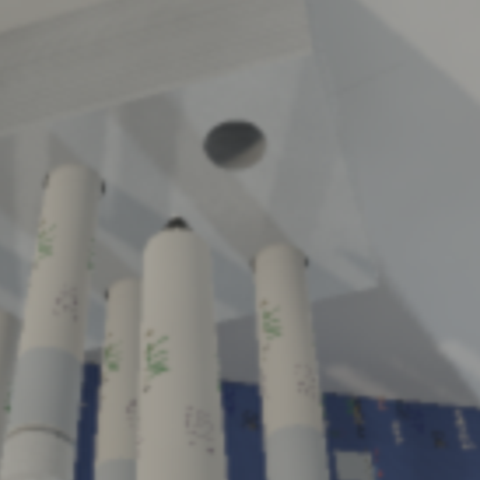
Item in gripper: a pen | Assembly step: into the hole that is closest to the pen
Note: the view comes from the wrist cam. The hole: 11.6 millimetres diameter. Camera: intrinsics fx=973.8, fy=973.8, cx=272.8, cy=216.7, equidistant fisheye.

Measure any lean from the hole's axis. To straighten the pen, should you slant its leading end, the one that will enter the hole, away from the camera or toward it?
toward
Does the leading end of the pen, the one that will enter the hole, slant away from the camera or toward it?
away
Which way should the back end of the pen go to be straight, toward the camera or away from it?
Away from the camera, by 11.7°.
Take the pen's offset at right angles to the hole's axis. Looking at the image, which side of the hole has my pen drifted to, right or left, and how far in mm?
Left, 10.2 mm
